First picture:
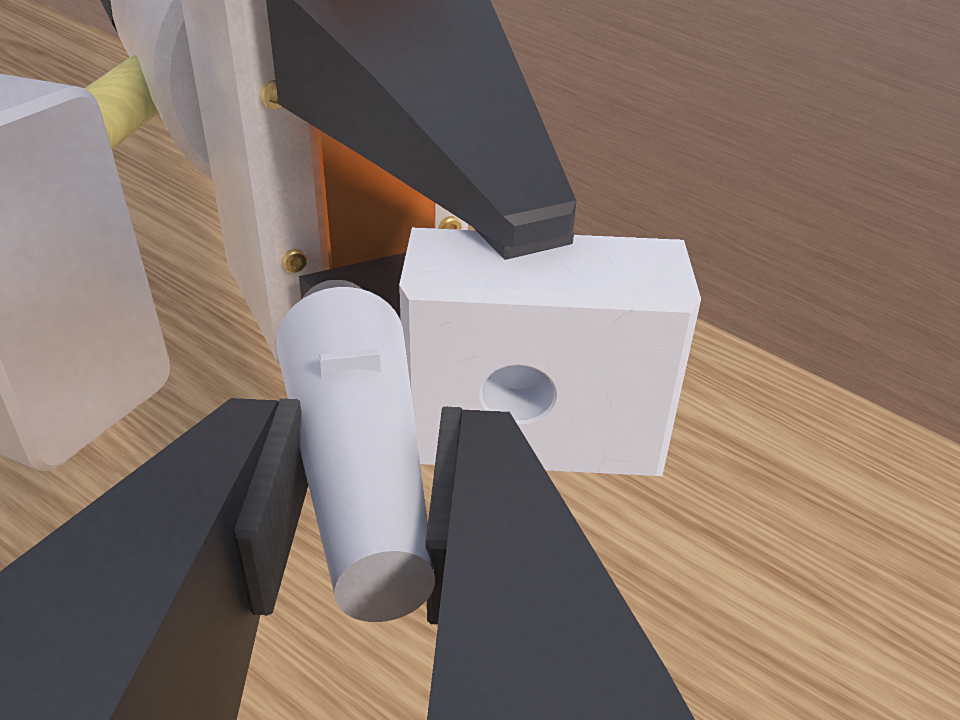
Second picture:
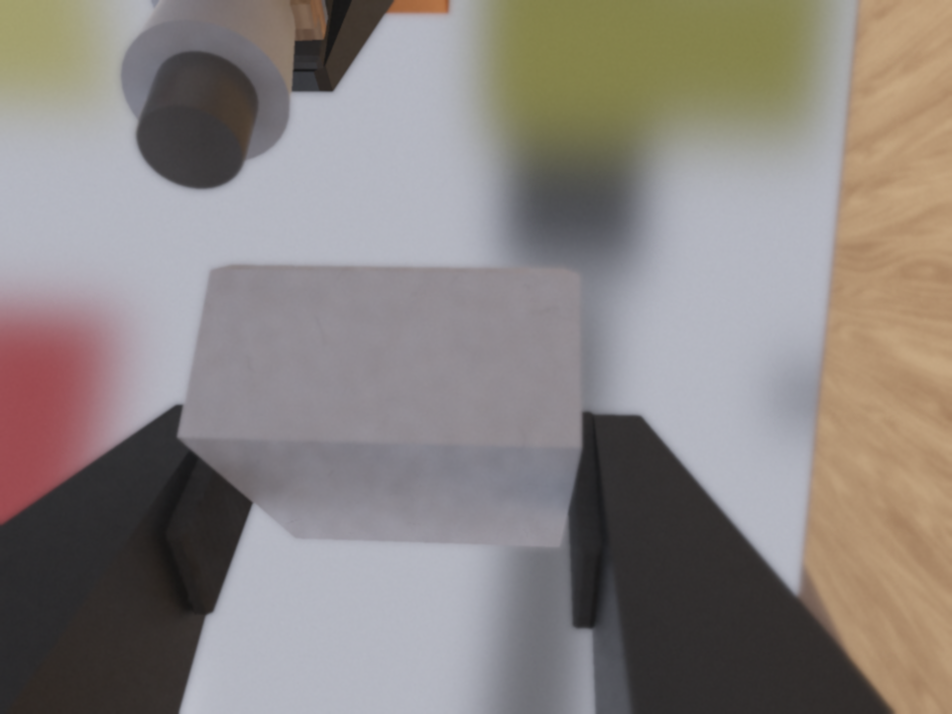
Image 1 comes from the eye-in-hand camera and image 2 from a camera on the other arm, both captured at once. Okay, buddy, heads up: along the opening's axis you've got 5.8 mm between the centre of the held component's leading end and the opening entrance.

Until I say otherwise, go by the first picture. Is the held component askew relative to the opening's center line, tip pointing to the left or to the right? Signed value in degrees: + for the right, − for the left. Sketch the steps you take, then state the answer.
Tip at (335, 310)
30 mm back along its center line: (365, 477)
If it were straight, that would be at (275, 497)
The difference has a component of 86.7 px to the right
At about 11.27 px/mm, that's 86.7 / 11.27 = 7.7 mm
Its tail end leans asin(7.7 / 30) = 15° that way, so its tip points to the left
Final answer: -15

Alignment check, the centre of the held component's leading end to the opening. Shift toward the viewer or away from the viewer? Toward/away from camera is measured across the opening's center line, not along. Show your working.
The first picture: tip at (335, 310), opening at (518, 395)
The second picture: tip at (189, 149), opening at (419, 337)
Let g be the gap along the axis, d the offset away from the first picture's camera, and s the offset to the right in the first picture
s ≈ -24.1 mm
In the first picture it looks -9.6 mm out along the axis: 0.64 g + 0.76 d + 0.13 s = -9.6
In the second picture it looks 13.5 mm out along the axis: 0.91 g + 0.11 d - 0.4 s = 13.5
Solving: g = 5.9 mm, d = -13.5 mm
Final answer: Away

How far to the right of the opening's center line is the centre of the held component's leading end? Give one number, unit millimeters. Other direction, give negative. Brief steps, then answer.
Tip at (335, 310), opening at (518, 395)
Gap along the axis ≈ 5.8 mm
Pushed straight in, it lands at (343, 284)
Its miss has a component of 188.2 px to the left
Scale that way ≈ 7.81 px/mm
Offset = 188.2 / 7.81 = 24.1 mm
Final answer: -24.1

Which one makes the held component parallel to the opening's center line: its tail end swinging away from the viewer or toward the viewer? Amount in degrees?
Away, 6°
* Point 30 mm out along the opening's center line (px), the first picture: (515, 575)
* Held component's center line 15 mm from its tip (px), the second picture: (223, 47)
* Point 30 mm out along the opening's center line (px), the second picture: (437, 99)
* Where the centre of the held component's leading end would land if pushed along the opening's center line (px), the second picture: (176, 211)
